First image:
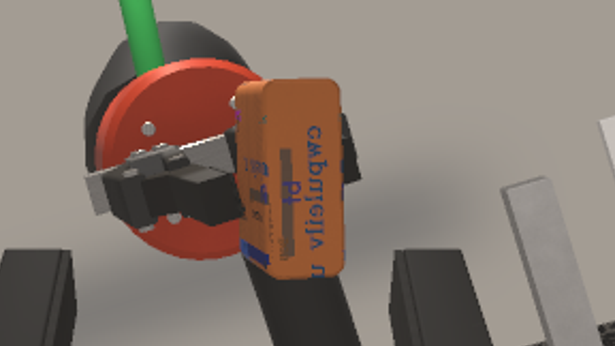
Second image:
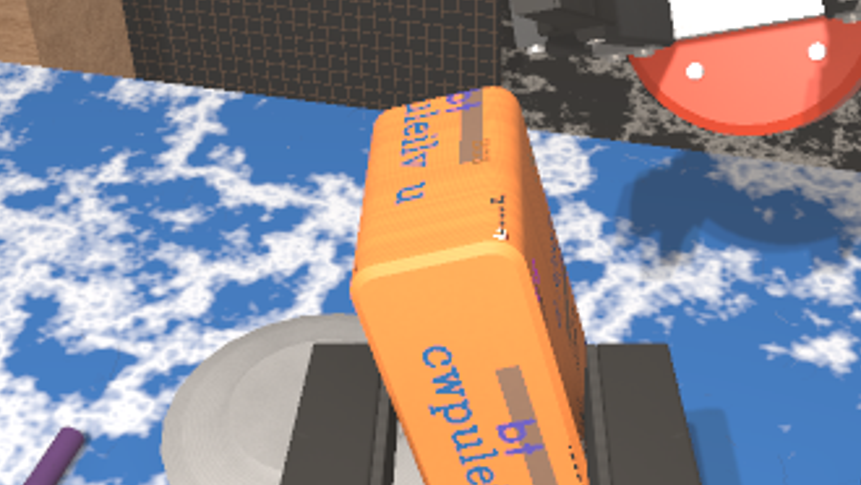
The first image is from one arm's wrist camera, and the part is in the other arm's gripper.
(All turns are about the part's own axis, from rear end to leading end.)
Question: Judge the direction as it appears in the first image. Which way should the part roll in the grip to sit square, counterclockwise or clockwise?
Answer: Counterclockwise
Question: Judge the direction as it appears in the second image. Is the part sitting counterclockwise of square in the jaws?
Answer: Yes
